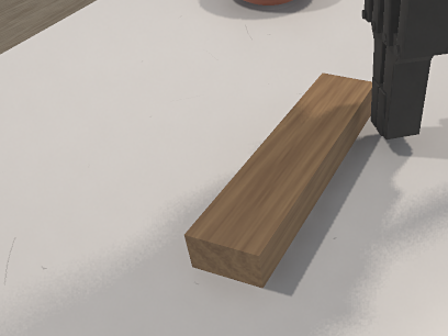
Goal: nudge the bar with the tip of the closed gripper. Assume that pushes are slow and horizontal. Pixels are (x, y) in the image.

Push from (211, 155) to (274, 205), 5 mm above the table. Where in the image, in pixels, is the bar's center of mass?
(298, 160)

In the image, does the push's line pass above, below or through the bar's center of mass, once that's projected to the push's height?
Below it

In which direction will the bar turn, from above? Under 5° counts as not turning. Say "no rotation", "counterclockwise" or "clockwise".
counterclockwise
